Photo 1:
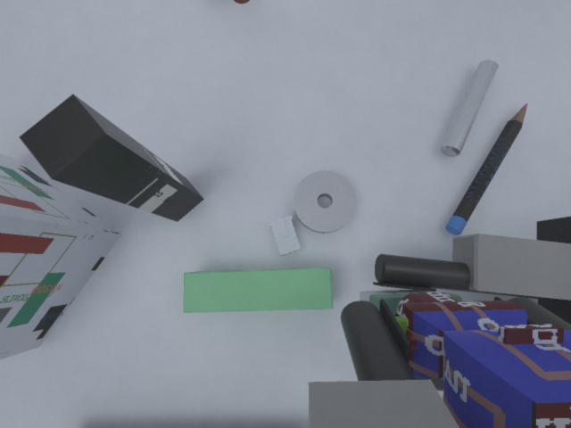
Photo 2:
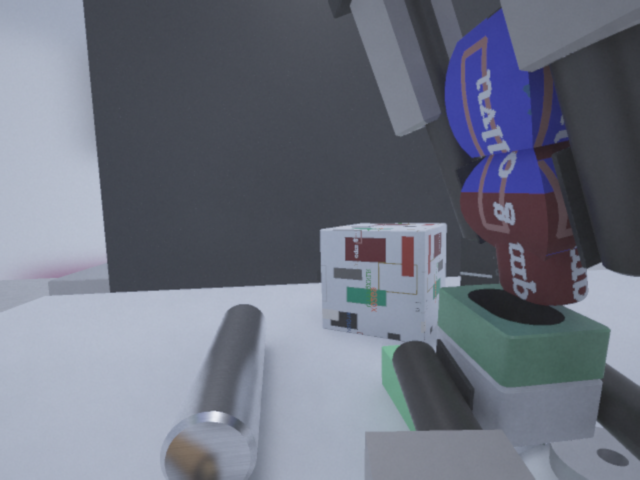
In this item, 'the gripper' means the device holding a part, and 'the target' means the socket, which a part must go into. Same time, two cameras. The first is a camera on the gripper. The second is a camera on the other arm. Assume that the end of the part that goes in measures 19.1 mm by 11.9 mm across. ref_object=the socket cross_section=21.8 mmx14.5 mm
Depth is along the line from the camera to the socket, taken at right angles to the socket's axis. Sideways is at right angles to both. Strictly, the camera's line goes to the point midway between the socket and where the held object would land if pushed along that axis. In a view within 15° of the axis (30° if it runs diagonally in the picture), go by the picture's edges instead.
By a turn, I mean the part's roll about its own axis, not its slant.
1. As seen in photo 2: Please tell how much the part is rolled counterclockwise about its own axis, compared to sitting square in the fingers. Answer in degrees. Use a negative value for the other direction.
0

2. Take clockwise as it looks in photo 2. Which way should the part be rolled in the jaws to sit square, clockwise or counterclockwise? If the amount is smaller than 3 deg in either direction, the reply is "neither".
neither

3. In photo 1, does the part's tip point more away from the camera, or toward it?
Away

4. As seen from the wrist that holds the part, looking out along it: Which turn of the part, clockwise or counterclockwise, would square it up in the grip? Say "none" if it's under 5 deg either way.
none
